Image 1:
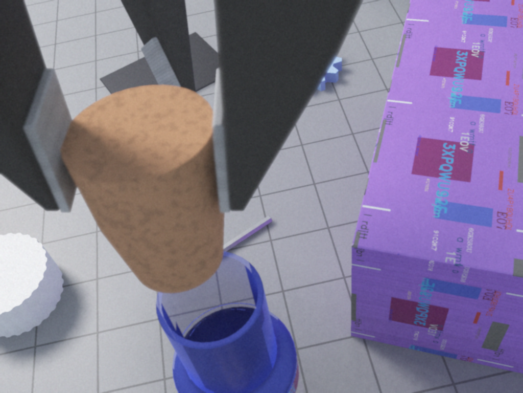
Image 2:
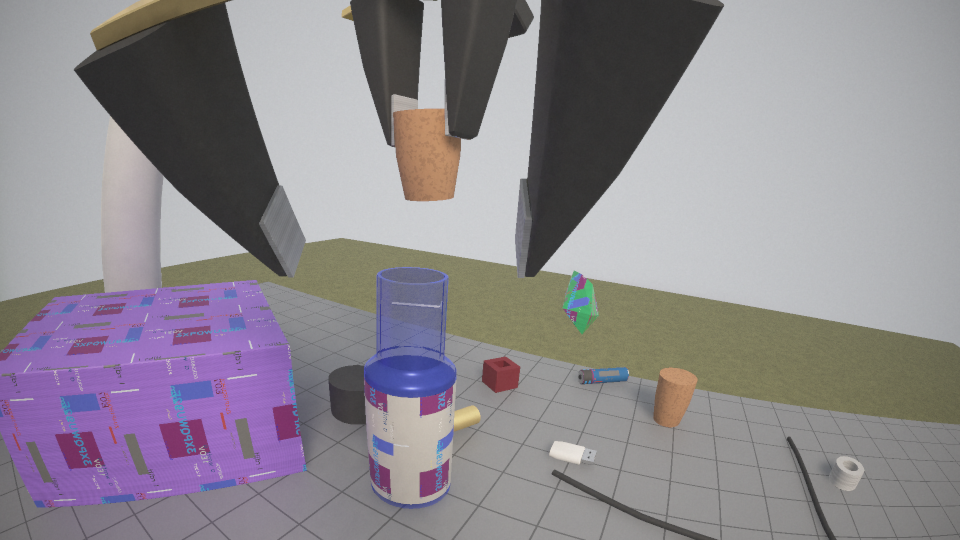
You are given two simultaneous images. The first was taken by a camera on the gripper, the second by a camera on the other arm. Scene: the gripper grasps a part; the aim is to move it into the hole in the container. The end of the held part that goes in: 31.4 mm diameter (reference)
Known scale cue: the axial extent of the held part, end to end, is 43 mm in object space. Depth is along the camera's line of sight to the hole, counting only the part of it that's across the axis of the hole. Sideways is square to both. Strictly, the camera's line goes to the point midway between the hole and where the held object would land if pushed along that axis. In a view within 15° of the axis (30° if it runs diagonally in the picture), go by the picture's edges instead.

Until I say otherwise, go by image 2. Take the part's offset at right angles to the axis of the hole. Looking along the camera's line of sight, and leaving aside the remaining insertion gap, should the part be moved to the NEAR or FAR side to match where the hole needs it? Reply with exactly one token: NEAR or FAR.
NEAR
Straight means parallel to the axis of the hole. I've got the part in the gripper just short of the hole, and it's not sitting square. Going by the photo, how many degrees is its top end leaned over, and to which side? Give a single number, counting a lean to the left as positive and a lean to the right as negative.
5°
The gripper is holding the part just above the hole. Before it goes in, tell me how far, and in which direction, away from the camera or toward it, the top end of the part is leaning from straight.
5 degrees, toward the camera
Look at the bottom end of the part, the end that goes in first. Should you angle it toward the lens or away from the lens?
toward
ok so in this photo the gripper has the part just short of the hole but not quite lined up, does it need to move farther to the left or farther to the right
farther to the left
